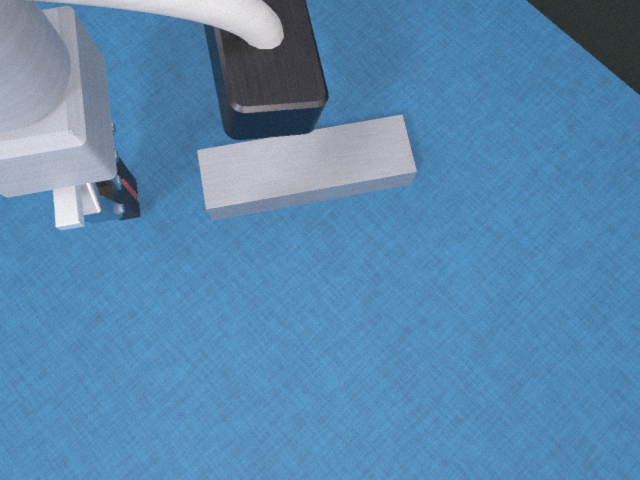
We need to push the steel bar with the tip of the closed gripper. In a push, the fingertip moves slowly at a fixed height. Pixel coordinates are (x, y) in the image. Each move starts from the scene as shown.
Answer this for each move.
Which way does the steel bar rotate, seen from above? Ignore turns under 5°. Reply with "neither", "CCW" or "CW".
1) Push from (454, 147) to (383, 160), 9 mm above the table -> neither
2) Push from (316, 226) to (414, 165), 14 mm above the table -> CCW
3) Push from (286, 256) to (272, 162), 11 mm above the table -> CW
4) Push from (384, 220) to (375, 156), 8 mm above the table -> CCW
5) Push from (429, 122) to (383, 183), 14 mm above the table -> CW
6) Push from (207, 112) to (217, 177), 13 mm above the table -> CCW
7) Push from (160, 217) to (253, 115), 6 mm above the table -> CW
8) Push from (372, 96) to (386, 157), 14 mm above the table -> CW
